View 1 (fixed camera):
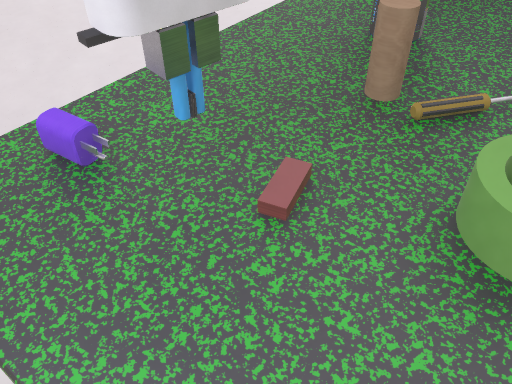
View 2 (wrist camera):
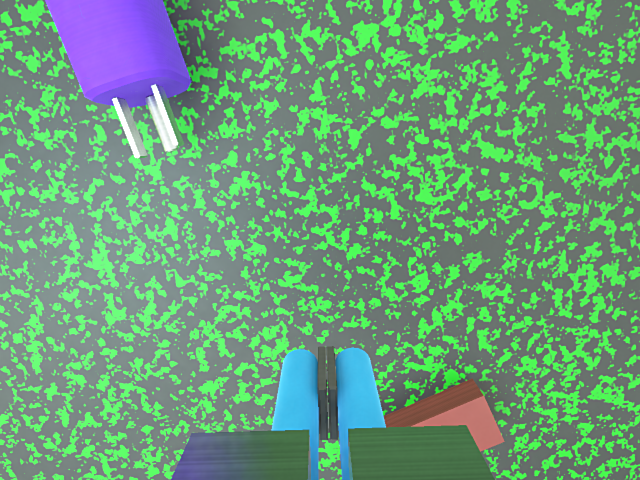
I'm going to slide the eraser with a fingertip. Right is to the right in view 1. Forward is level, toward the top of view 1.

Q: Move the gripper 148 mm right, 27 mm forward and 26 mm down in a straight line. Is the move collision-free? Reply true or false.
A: true
